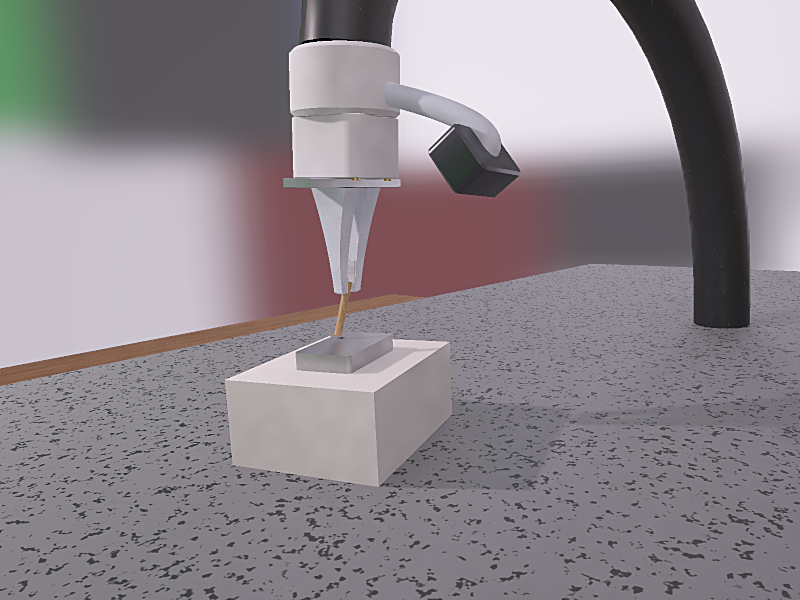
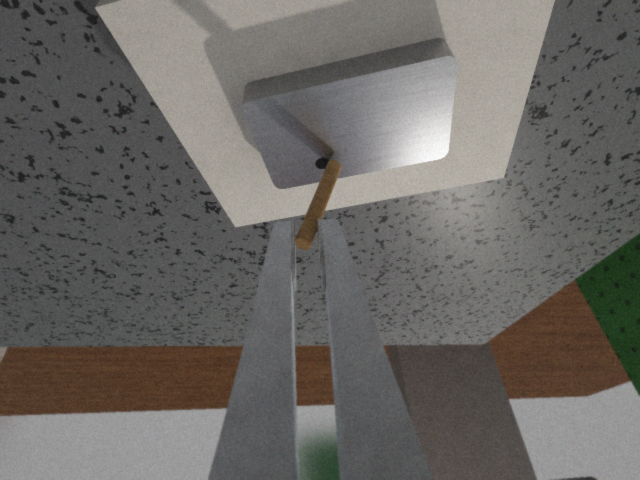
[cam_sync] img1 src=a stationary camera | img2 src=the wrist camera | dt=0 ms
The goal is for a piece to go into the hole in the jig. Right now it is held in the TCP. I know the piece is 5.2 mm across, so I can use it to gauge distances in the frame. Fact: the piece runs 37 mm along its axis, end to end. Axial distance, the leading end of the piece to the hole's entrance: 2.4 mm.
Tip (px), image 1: (337, 335)
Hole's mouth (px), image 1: (341, 338)
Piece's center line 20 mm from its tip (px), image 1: (343, 306)
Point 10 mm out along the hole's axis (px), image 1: (340, 323)
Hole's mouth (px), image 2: (322, 163)
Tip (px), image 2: (334, 165)
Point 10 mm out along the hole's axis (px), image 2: (324, 182)
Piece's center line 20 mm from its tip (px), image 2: (318, 204)
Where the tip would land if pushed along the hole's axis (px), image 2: (333, 161)
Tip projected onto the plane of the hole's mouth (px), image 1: (338, 339)
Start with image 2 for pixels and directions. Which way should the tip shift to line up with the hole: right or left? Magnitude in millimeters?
4.1 mm left
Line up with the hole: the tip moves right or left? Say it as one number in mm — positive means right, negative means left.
-4.1
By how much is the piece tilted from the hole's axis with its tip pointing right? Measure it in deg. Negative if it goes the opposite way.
+19.8
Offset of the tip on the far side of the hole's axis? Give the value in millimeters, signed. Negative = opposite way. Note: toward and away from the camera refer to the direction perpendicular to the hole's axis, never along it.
-0.4
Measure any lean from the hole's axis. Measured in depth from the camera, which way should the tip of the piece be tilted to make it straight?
Toward the camera
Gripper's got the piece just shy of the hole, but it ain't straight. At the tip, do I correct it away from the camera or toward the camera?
Toward
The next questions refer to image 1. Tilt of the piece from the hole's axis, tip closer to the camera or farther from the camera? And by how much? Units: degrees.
14.4 deg closer
